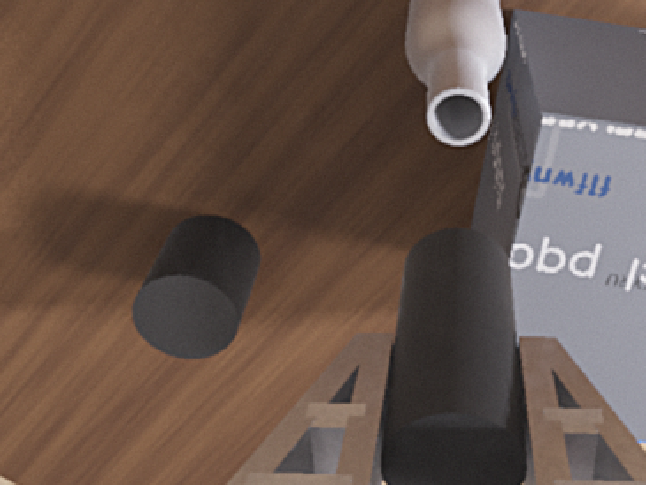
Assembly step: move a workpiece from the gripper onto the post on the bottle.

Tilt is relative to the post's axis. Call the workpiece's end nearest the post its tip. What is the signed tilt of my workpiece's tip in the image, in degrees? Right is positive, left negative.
2°
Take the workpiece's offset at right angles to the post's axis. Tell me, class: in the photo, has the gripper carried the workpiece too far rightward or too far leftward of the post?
It has carried it too far leftward.
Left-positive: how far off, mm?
0.9 mm
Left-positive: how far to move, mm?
-0.9 mm
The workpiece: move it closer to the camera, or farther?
Closer
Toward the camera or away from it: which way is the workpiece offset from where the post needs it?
Away
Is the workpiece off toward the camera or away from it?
away
